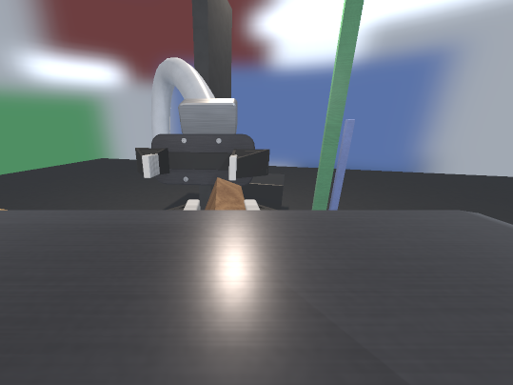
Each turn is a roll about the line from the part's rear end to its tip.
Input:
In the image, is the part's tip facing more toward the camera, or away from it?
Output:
away
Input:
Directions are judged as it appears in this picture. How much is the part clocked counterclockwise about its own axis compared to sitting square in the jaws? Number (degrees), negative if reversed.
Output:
-21
